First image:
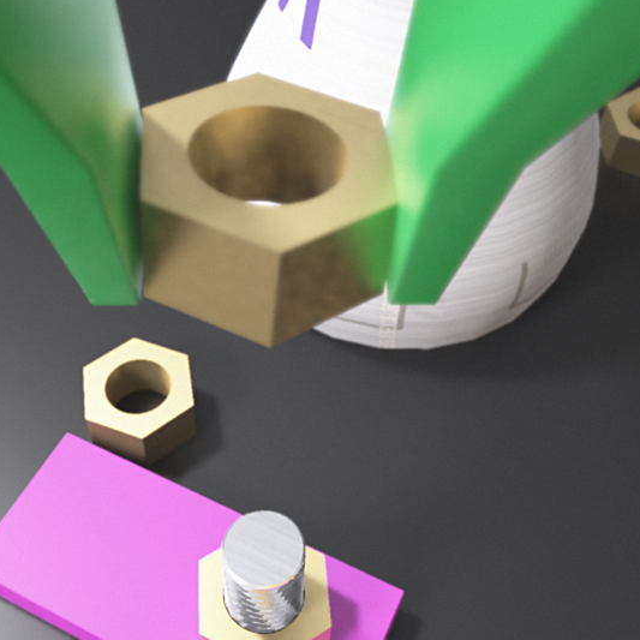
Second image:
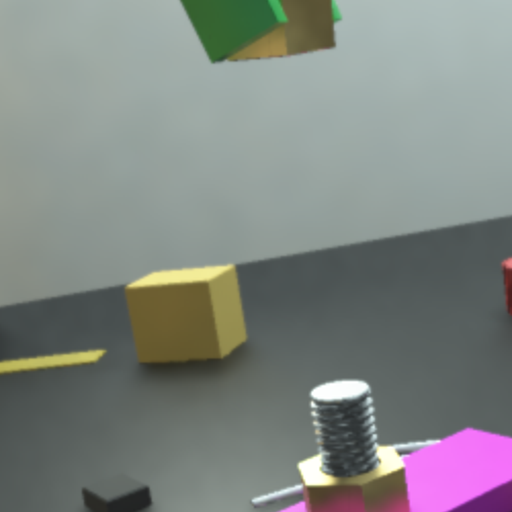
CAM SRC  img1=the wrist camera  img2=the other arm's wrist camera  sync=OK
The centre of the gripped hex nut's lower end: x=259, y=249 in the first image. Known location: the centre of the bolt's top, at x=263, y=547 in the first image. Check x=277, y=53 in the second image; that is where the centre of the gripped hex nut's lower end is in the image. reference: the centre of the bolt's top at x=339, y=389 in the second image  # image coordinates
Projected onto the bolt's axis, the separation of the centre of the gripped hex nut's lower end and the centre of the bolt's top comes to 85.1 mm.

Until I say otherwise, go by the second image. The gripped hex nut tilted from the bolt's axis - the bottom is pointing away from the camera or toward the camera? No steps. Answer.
away
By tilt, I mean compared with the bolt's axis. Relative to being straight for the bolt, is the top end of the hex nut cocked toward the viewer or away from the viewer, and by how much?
Toward the viewer, 5°
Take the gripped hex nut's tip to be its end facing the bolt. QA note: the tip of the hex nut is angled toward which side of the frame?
Left
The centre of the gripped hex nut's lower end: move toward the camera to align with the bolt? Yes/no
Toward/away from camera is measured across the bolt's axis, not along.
yes
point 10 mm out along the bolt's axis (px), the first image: x=263, y=522
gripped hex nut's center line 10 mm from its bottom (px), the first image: x=265, y=179
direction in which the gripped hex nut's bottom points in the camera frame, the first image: [-0.06, 0.69, 0.72]
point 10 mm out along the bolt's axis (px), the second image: x=334, y=352
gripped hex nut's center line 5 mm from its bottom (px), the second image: x=275, y=31
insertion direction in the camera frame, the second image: [0.15, 0.96, 0.24]
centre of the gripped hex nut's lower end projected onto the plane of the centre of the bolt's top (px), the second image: x=326, y=389
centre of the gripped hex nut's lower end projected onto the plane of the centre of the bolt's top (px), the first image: x=261, y=567
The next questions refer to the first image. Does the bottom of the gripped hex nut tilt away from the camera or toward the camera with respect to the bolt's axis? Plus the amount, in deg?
toward, 4 degrees
